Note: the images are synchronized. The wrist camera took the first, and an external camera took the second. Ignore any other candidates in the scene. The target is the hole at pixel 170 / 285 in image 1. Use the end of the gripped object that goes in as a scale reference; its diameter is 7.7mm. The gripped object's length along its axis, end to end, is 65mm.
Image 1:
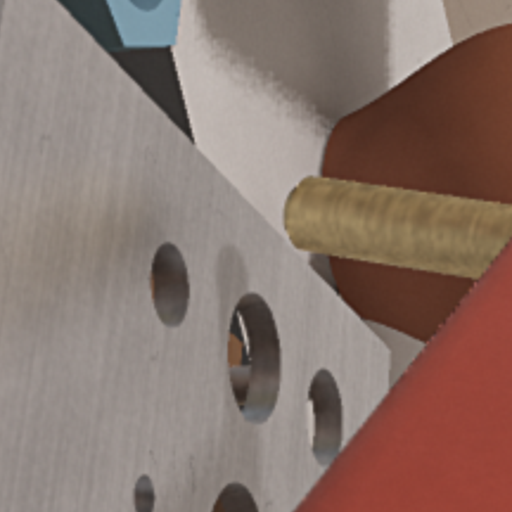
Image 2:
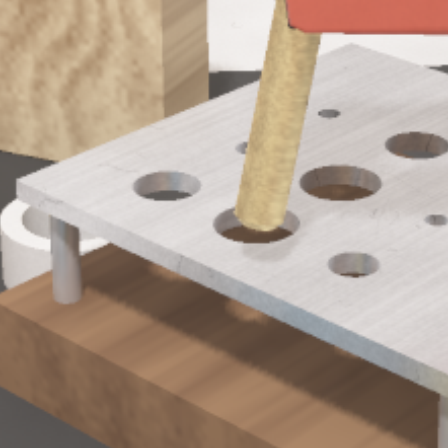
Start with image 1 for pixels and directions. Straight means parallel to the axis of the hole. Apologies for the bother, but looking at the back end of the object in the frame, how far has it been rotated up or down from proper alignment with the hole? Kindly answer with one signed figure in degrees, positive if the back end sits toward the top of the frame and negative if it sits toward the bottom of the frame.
-12°

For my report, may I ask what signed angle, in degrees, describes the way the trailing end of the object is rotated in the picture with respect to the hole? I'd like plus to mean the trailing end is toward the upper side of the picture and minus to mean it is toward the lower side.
-12°

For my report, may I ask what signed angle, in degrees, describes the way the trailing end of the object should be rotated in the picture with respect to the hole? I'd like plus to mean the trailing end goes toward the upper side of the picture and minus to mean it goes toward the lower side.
+12°

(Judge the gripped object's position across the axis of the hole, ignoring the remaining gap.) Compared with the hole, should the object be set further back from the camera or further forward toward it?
Further forward

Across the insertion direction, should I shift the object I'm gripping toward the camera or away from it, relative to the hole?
I should shift it toward the camera.

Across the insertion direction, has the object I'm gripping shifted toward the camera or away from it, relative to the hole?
It has shifted away from the camera.

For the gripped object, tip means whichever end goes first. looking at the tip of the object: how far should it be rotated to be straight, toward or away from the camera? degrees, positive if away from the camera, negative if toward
-8°

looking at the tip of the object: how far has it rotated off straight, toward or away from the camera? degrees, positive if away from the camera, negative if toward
+8°

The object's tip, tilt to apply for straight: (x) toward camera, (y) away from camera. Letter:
x

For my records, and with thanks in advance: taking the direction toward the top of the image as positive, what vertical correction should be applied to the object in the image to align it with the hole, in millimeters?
-6.2 mm

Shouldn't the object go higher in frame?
No

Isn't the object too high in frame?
Yes
